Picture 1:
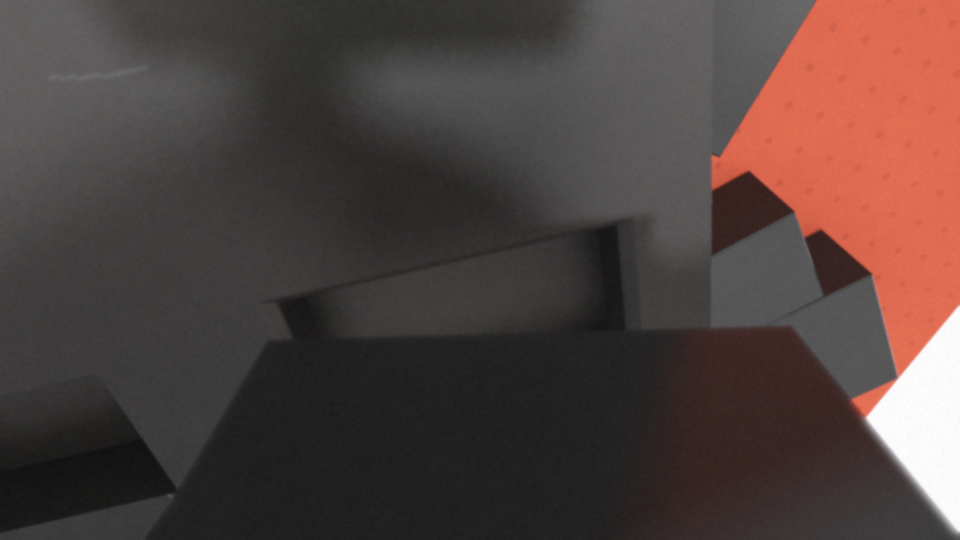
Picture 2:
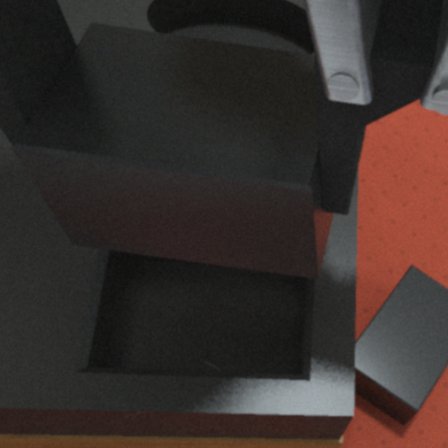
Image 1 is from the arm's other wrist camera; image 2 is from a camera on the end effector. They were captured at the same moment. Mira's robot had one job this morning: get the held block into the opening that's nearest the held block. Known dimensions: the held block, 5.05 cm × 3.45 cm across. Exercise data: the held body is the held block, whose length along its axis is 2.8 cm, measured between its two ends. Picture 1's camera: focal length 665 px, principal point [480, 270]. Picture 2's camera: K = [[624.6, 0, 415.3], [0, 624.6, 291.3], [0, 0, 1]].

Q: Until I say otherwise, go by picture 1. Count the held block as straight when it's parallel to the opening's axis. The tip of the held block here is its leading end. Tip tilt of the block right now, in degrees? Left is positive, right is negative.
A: -7°
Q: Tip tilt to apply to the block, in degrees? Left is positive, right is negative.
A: +7°
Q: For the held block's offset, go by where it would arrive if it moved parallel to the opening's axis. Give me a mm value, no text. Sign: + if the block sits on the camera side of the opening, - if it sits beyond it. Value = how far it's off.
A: 11.9
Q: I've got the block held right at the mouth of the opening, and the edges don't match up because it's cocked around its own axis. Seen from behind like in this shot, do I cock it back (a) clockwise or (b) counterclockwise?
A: b
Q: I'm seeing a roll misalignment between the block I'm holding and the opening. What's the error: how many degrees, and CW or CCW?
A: 9° CW
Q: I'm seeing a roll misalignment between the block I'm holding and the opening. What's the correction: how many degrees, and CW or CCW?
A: 9° CCW
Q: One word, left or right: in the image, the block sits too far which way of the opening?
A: right
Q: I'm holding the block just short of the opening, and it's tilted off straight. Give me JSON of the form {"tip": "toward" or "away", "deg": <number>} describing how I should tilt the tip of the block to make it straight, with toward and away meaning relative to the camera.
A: {"tip": "toward", "deg": 9}
